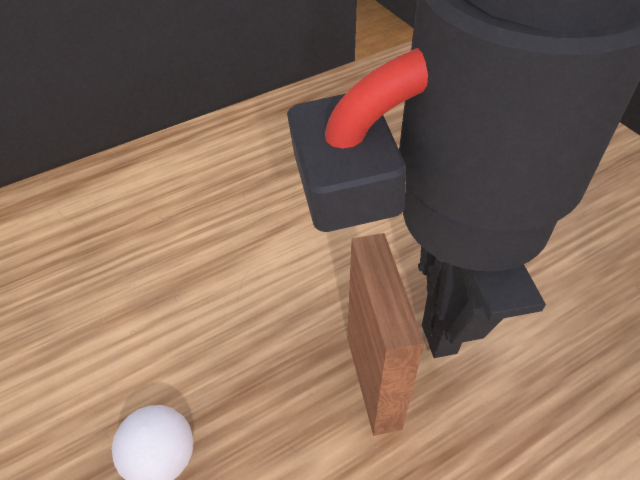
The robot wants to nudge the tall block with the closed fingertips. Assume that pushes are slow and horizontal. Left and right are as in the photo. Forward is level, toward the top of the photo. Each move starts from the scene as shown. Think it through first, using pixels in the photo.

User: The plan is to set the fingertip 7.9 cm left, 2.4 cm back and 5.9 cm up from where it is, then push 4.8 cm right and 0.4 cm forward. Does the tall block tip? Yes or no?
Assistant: Center of mass: (378, 339)
Path: (301, 322) to (400, 313)
The push is 7.2 cm up, and the edge of the base is 0.9 cm past the center of mass.
Tipping takes table friction over about 0.1, and most tables have more.
Answer: Yes

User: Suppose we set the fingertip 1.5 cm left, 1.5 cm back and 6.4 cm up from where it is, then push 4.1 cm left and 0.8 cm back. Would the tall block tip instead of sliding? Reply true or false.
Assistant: Center of mass: (378, 339)
Path: (433, 300) to (350, 315)
The push is 7.7 cm up, and the edge of the base is 0.8 cm past the center of mass.
Tipping takes table friction over about 0.1, and most tables have more.
Answer: true

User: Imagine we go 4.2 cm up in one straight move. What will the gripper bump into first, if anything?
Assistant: Path of the gripper's tip: (439, 339) to (450, 299)
Height above the table: 1.3 cm to 5.5 cm
Nothing is in the way.
Answer: Nothing

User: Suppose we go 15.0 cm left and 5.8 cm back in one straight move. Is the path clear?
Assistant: Path of the gripper's tip: (439, 339) to (171, 437)
Height above the table: 1.3 cm to 1.3 cm
After 2.5 cm, a finger hits the tall block at (402, 354).
Answer: No.
